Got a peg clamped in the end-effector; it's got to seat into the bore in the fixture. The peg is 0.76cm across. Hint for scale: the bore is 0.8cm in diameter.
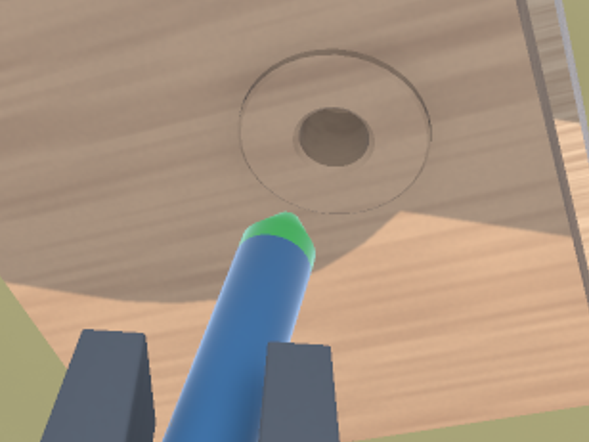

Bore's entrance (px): (333, 141)
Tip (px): (287, 221)
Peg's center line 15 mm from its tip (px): (253, 320)
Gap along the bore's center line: 14.3 mm
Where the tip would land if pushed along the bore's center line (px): (300, 140)
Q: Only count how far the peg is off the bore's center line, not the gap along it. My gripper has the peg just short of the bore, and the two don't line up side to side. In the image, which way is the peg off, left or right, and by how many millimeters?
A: Left, 3.7 mm
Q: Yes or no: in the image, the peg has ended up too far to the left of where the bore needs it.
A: Yes
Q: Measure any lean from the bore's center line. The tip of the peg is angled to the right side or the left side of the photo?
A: It is angled to the right side.
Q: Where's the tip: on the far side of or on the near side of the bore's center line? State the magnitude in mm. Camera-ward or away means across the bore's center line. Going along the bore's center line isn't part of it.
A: 0.5 mm to the far side
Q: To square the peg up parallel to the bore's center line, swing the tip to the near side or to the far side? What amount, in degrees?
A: 1° to the near side
